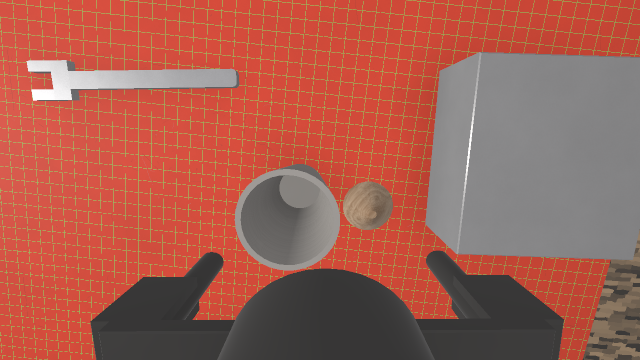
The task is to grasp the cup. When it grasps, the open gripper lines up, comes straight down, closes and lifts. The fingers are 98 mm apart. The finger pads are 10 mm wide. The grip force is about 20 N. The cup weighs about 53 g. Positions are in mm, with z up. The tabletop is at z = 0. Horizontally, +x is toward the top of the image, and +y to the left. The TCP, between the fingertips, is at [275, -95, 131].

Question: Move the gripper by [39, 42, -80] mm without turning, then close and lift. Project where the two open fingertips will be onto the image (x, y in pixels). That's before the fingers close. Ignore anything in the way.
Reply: [199, 162] and [334, 160]

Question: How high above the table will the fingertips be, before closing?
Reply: 52 mm

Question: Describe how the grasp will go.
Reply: A finger catches its edge, and pushes it aside.

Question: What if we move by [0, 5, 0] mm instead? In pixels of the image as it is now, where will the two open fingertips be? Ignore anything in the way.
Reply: [214, 260] and [414, 258]

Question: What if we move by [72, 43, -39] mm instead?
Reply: [165, 113] and [335, 111]

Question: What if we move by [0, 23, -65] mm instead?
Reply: [221, 220] and [361, 219]

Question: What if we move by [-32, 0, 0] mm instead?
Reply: [228, 319] and [420, 318]

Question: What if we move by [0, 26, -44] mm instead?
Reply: [206, 230] and [360, 229]

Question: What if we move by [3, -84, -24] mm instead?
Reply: [386, 237] and [560, 236]

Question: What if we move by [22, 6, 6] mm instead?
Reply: [205, 221] and [418, 219]
